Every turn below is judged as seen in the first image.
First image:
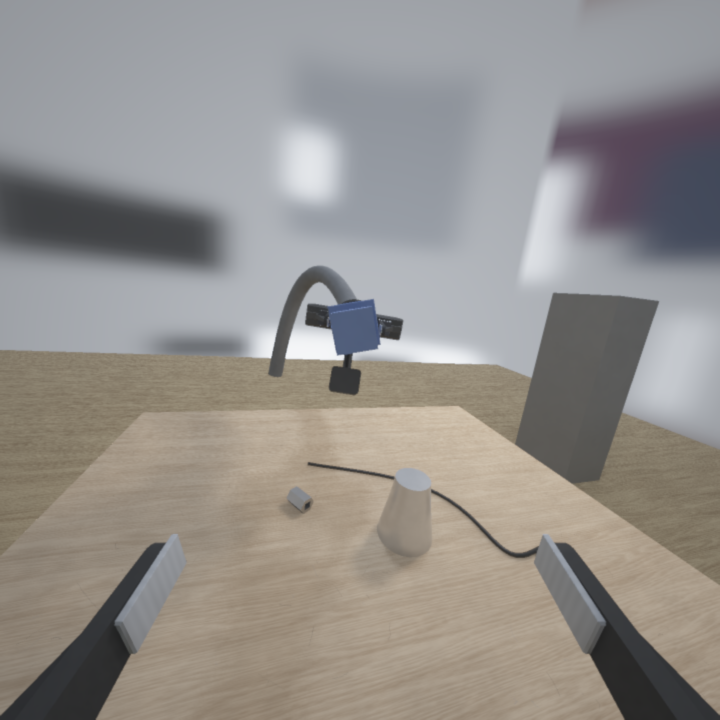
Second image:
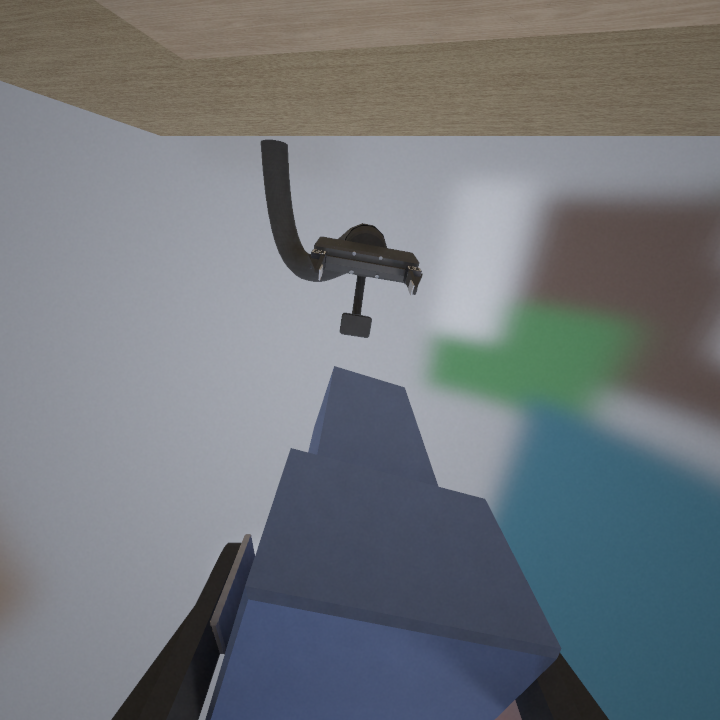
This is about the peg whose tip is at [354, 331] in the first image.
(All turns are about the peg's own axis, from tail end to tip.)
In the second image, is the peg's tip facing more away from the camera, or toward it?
away

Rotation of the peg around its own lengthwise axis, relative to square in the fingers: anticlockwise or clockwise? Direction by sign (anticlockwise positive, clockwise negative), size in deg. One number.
+19
